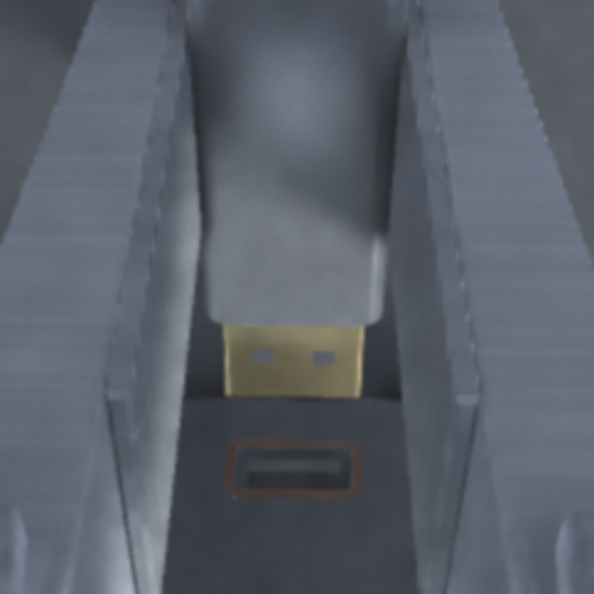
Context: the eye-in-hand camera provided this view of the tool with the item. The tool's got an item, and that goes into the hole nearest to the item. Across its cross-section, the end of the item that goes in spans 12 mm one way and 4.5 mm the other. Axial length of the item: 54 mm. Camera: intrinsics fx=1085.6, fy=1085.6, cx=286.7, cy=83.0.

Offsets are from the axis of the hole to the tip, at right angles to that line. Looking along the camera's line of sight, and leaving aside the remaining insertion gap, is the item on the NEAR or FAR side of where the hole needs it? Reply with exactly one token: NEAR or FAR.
NEAR
